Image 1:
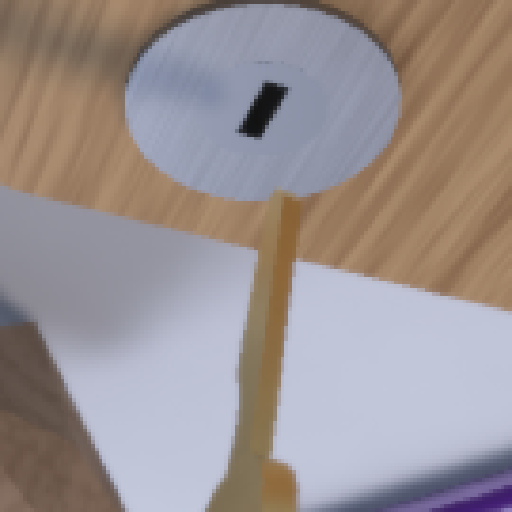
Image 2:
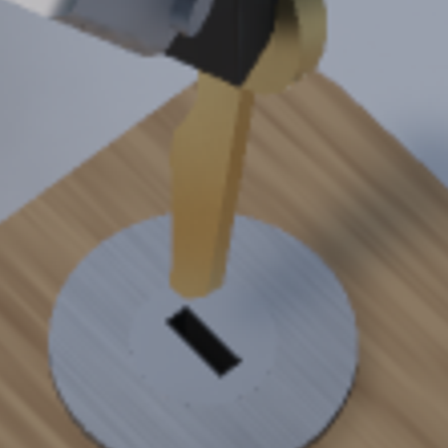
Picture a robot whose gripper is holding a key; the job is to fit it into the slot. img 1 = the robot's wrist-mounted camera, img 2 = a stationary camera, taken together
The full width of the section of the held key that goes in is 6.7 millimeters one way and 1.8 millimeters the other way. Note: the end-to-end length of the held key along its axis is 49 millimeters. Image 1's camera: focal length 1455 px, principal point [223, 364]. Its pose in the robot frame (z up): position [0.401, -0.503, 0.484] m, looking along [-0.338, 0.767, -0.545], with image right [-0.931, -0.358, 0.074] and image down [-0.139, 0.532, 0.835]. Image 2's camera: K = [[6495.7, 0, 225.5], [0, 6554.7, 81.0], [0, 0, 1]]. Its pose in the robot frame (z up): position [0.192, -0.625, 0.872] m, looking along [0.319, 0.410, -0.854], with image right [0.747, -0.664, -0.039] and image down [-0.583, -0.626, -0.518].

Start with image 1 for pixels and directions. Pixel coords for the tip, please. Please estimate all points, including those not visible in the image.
[281, 196]
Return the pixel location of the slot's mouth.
[262, 110]
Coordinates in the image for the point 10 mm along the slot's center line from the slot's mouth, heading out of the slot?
[264, 189]
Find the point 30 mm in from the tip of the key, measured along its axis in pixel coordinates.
[245, 470]
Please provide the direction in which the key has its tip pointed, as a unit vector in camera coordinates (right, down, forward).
[0.12, -0.80, 0.59]
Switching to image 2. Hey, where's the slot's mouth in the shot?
[203, 341]
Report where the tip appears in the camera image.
[184, 287]
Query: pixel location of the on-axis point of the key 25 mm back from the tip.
[215, 97]
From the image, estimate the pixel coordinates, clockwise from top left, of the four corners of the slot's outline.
[163, 322], [185, 305], [243, 361], [220, 378]
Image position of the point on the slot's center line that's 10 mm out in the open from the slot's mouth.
[205, 278]
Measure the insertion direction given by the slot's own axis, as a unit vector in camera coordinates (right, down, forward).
[-0.02, 0.56, 0.83]
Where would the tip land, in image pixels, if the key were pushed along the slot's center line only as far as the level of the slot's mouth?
[183, 350]
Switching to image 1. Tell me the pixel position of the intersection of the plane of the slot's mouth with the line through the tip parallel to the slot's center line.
[278, 118]
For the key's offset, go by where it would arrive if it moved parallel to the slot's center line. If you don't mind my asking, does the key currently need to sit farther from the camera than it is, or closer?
closer
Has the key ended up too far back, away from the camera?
Yes
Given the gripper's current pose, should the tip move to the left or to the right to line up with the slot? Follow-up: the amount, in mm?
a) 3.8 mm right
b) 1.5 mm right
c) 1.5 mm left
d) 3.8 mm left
c
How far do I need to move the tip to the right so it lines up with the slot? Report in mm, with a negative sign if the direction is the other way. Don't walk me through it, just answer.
-1.5
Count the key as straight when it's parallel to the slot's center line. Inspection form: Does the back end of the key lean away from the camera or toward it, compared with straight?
The back end leans 2° toward the camera.
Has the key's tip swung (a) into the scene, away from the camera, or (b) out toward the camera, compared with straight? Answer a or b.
a
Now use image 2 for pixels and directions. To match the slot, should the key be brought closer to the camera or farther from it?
Farther
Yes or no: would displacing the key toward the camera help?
No
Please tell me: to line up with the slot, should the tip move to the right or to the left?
Right
